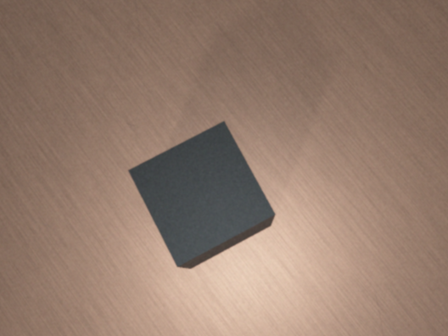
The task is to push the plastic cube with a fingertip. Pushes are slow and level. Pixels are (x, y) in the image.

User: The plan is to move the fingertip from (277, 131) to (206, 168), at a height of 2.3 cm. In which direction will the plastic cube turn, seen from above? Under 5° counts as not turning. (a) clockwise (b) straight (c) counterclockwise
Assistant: c
